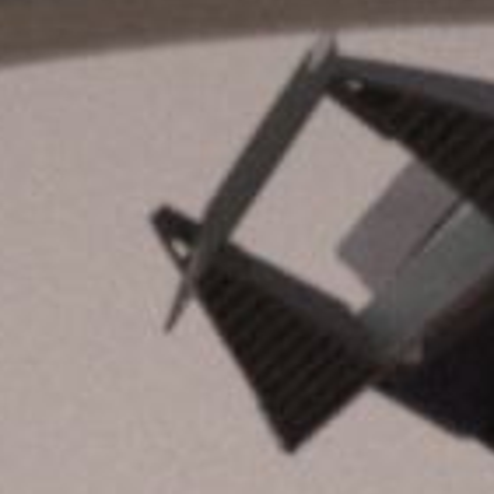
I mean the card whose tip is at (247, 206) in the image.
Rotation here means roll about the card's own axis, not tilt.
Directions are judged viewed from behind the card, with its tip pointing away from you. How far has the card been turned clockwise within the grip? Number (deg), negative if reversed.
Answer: 11.8

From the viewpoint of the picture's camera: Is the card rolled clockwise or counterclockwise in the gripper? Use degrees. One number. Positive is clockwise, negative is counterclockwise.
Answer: -11.8

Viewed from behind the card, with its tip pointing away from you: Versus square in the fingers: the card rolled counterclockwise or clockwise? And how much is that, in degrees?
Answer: 11.8° clockwise

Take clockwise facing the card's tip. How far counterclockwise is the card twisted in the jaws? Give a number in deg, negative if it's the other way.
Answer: 11.8
